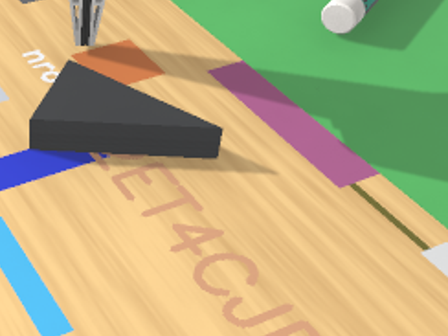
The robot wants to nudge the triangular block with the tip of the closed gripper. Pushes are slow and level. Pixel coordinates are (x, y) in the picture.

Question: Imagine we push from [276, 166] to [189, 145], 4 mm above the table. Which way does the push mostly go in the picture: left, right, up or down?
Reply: left

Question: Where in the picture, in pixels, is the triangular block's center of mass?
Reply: [104, 115]

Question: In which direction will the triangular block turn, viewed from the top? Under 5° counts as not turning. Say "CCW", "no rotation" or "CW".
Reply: no rotation
